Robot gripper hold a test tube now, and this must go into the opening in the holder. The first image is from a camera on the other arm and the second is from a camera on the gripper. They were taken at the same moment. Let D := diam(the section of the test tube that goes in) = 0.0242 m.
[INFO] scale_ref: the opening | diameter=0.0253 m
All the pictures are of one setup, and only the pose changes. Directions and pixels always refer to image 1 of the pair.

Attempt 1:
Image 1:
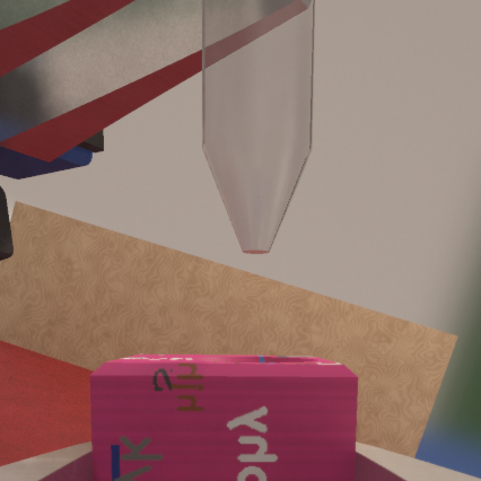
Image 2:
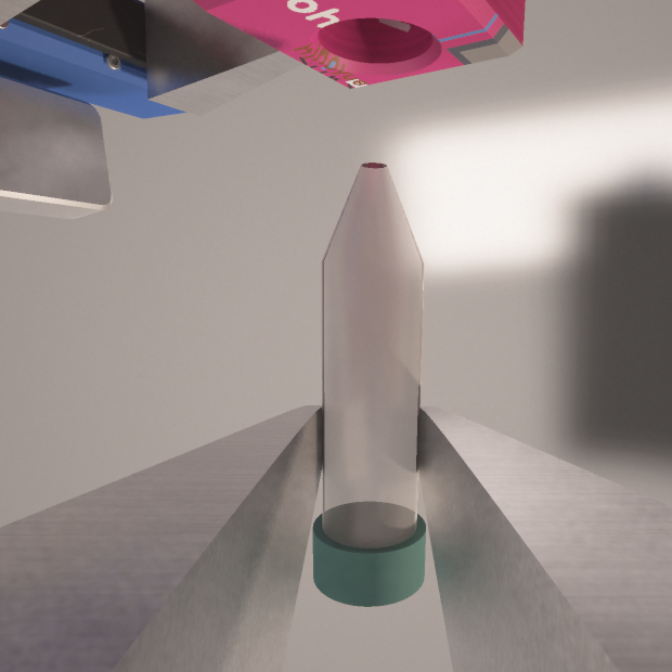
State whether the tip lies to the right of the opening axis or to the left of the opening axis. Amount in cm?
0.00 cm
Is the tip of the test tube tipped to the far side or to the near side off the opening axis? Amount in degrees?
0.0°
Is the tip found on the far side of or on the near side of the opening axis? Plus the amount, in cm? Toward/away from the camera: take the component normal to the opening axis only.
0.00 cm
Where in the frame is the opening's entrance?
x=254, y=359

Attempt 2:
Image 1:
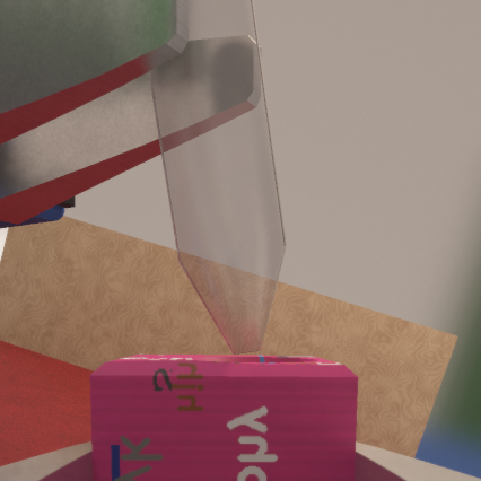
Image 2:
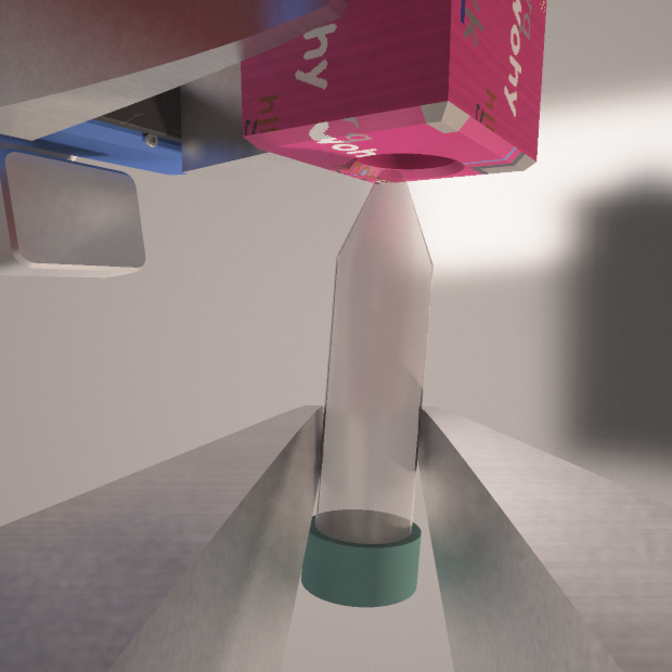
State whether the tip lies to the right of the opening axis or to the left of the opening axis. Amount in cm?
Left, 0.18 cm
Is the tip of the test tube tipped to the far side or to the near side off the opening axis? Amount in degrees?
Near side, 0.8°
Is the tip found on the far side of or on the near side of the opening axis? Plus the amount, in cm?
Near side, 0.26 cm
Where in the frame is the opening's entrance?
x=254, y=359

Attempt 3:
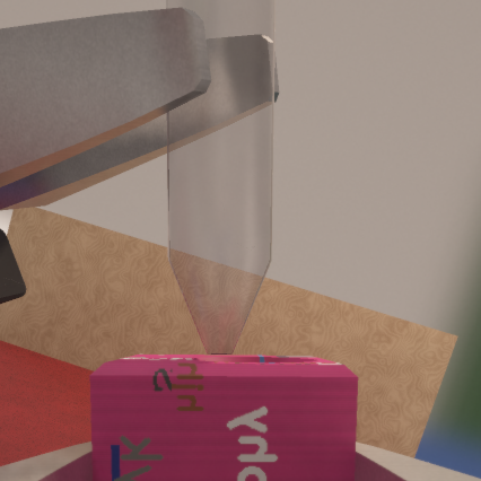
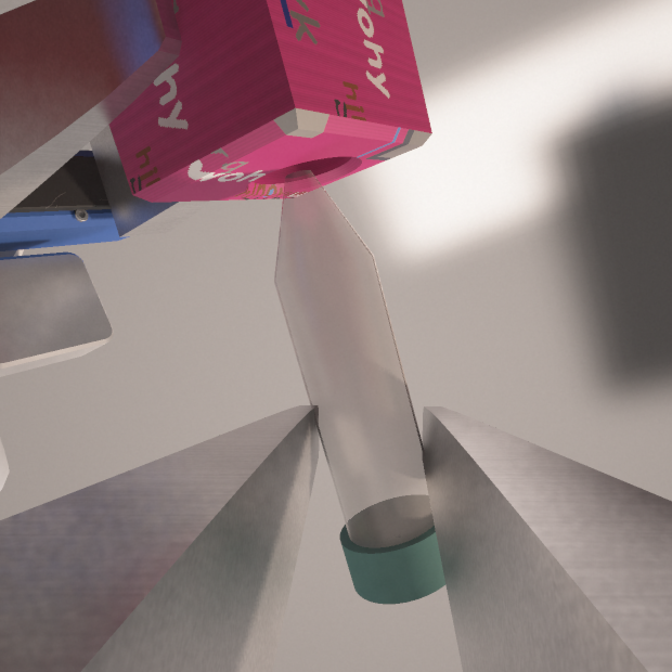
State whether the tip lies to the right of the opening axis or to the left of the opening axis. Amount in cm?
Left, 0.82 cm
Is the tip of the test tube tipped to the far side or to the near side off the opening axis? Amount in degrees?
0.0°
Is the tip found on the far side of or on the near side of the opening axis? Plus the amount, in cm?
Far side, 0.45 cm
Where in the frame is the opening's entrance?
x=254, y=359
